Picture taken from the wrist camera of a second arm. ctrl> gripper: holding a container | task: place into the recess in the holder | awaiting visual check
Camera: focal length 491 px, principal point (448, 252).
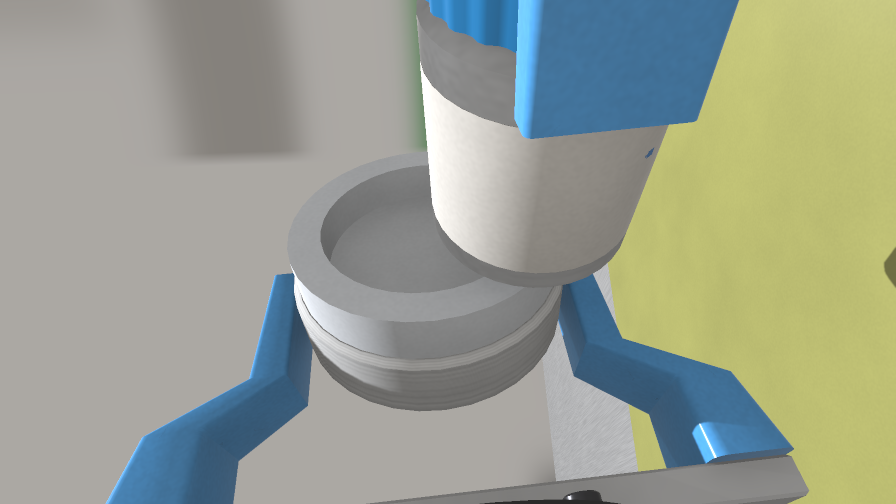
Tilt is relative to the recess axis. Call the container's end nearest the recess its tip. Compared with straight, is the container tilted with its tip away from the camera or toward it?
It's tilted with its tip away from the camera.
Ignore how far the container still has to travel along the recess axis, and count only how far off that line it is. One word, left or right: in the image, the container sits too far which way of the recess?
right
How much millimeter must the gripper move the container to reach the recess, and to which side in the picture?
18.9 mm to the left
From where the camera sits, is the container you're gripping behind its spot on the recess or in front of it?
In front
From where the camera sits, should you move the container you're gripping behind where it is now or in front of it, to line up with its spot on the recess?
Behind
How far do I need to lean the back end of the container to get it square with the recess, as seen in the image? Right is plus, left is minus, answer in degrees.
-2°
